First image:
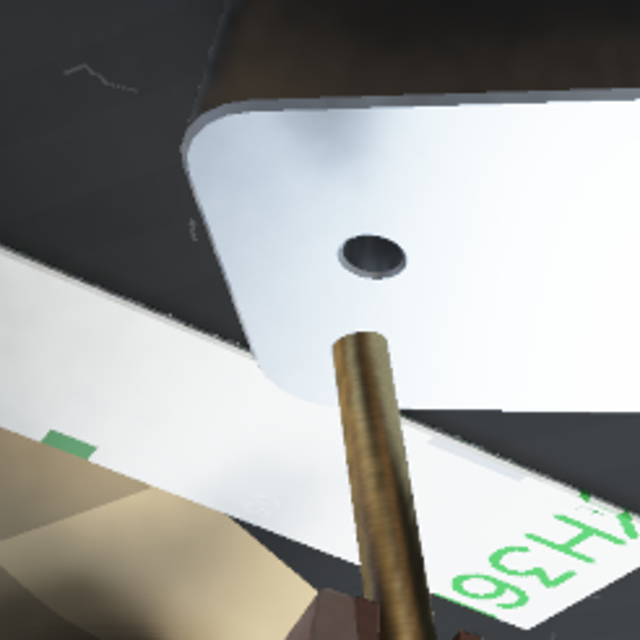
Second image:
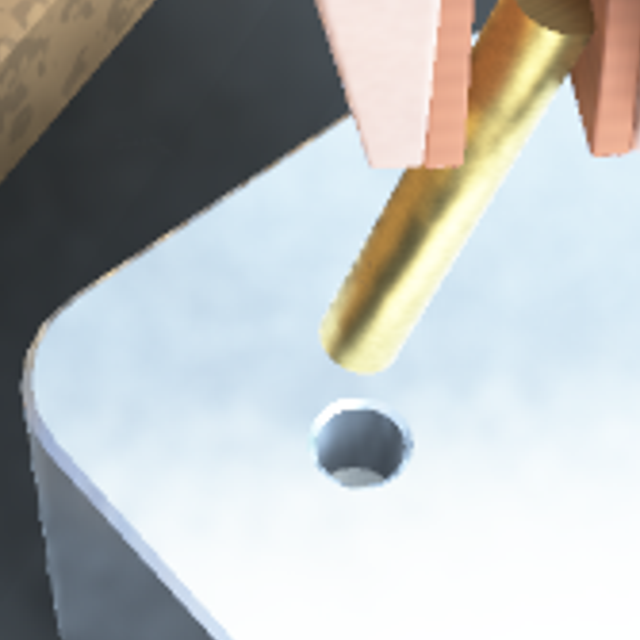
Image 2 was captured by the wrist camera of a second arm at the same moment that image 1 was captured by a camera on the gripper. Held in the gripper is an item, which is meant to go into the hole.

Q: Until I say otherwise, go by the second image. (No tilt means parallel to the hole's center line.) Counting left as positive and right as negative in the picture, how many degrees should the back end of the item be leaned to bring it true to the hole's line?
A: 16°
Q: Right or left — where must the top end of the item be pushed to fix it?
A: It must be pushed to the left.
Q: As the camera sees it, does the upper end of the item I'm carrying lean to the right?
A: Yes
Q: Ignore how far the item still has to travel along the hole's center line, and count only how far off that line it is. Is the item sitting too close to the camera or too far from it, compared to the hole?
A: Too far
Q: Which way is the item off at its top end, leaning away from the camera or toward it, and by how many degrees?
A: Away from the camera, 4°
